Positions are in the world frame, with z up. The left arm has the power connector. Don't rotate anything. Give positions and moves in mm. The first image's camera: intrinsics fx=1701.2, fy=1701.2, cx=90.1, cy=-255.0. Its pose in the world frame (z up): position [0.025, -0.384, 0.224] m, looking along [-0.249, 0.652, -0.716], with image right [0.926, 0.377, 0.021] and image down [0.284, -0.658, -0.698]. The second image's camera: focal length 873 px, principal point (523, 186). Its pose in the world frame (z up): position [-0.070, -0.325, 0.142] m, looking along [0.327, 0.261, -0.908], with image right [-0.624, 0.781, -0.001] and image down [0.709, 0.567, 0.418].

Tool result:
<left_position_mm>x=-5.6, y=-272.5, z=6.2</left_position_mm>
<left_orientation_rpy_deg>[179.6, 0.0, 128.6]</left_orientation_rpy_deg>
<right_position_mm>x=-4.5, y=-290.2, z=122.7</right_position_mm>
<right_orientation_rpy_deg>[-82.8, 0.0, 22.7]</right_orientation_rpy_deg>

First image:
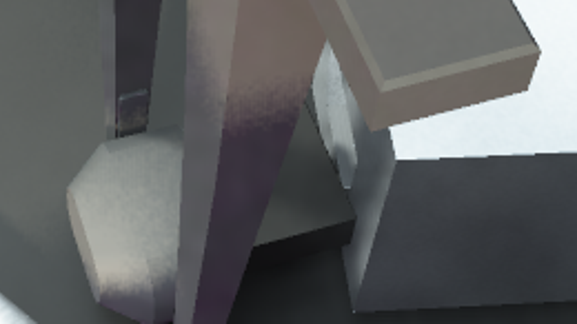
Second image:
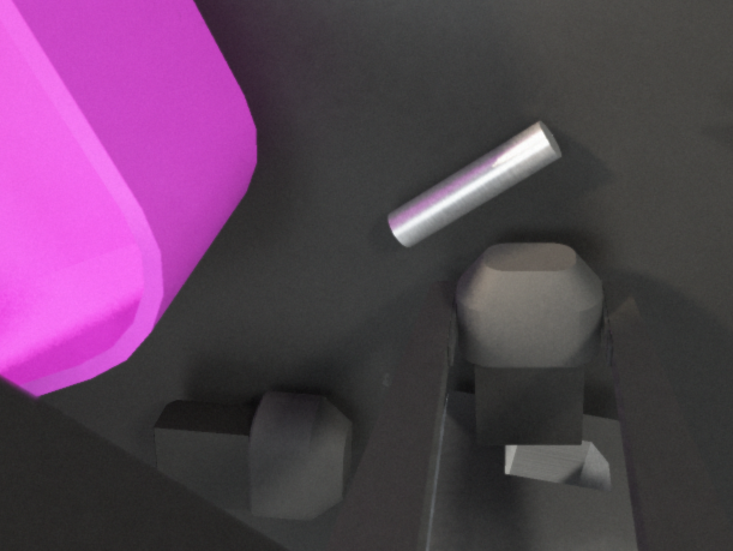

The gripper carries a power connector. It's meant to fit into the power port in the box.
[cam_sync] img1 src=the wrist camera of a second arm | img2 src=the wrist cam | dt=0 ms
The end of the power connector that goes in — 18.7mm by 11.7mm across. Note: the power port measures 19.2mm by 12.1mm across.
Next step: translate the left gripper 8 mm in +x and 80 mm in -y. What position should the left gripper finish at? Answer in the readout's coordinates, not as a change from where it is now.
x=2.4, y=-352.5, z=6.2
